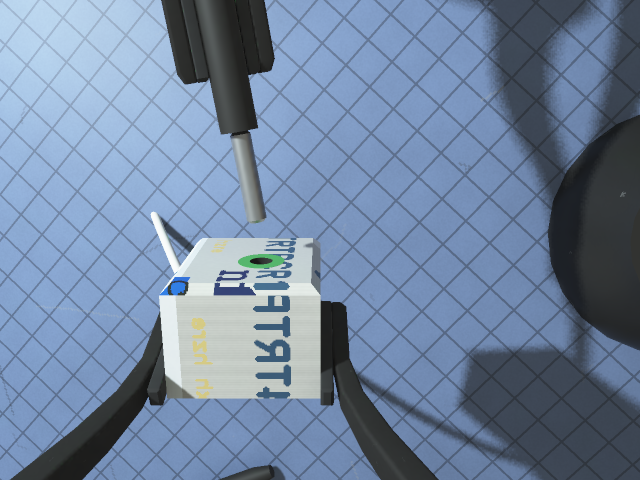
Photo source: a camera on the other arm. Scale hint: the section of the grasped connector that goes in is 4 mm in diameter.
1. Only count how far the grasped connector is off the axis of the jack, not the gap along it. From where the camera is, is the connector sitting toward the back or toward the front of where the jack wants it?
back
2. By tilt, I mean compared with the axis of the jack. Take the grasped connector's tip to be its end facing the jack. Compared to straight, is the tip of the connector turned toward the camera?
Yes
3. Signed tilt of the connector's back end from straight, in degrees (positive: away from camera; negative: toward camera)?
+3.7°
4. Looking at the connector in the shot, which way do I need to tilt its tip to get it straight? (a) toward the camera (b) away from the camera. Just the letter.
b
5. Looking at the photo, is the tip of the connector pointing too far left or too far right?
It's pointing too far right.
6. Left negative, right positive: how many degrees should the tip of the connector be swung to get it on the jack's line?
-9.2°
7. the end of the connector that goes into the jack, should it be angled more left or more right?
left
